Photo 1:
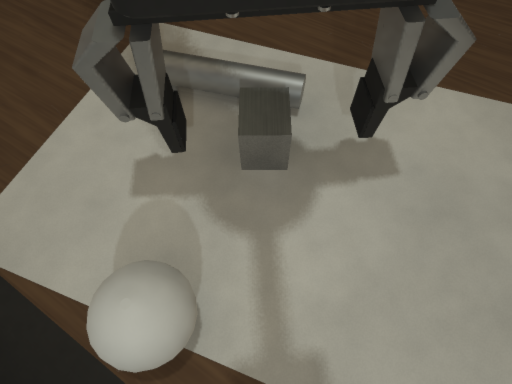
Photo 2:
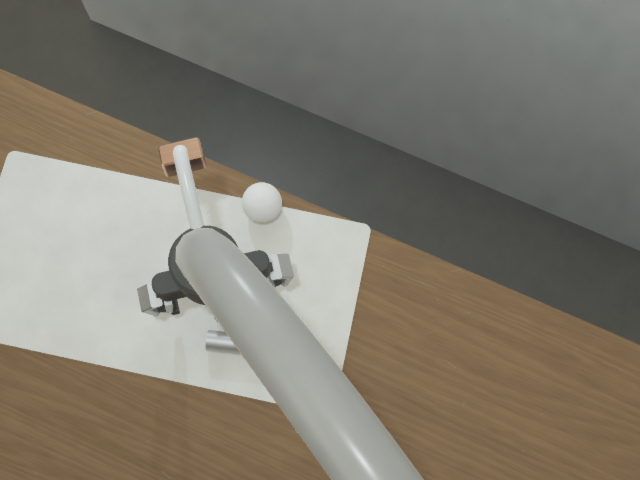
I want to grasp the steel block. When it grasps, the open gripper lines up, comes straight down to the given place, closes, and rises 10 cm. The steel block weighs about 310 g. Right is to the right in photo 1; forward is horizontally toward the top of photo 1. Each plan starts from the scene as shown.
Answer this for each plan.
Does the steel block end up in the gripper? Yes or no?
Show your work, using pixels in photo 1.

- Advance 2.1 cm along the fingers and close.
Open fingertips: (193, 156) and (345, 144)
Their height above the table: 0.7 cm
Way in: clear.
The fingers overlap it by 2.9 cm from their tips.
Width at the pads: 3.0 cm
Once gripped, the pads press on it head-on.
Weight: about 310 g
Center of mass: (264, 130), 1.1 cm horizontally from the middle of where it's gripped
The pads can hold that.
Answer: Yes

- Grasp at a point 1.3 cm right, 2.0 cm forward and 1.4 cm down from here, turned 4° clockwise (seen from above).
Open fingertips: (213, 120) and (364, 117)
Their height above the table: 1.4 cm
Way in: clear.
The fingers overlap it by 2.1 cm from their tips.
Width at the pads: 3.0 cm
Once gripped, the pads press on it head-on.
Weight: about 310 g
Center of mass: (264, 130), 1.2 cm horizontally from the middle of where it's gripped
The pads can hold that.
Answer: Yes
